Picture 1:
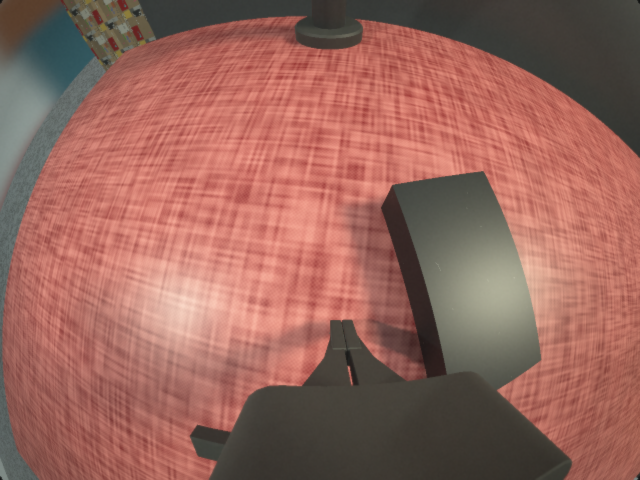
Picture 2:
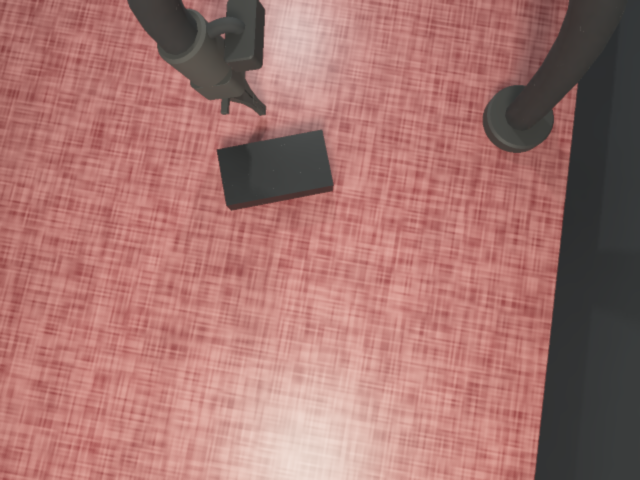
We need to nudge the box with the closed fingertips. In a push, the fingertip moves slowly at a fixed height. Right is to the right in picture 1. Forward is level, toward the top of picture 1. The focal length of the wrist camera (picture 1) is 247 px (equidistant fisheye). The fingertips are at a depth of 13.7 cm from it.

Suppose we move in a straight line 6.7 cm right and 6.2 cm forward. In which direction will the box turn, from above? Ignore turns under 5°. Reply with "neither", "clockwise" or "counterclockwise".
clockwise
